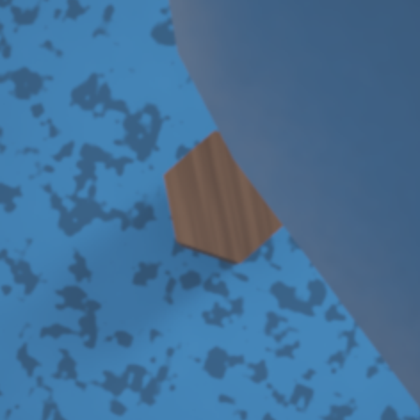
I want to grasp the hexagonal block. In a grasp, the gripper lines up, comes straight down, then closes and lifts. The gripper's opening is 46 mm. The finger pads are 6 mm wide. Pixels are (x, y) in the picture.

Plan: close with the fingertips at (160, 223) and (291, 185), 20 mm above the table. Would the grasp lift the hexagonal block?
Yes
